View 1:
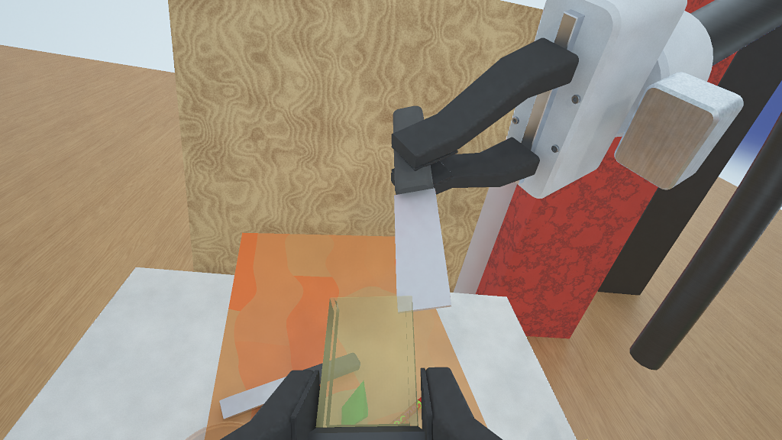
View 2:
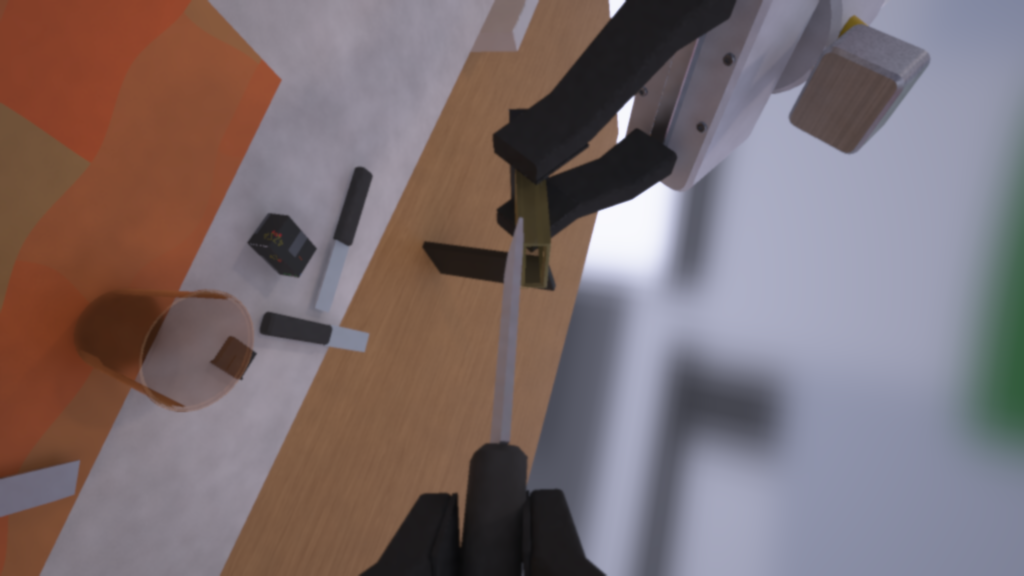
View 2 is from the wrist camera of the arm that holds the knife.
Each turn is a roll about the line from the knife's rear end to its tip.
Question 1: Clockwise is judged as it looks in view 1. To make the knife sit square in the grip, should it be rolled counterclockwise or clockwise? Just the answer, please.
Clockwise

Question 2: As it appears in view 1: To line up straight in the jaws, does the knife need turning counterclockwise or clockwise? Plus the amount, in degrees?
13° clockwise

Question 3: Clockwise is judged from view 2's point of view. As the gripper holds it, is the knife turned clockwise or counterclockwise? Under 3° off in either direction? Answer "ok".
Clockwise

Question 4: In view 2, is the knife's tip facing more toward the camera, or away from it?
Away

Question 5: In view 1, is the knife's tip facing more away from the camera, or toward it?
Toward

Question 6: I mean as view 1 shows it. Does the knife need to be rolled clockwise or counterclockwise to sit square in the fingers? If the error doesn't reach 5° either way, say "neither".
Clockwise
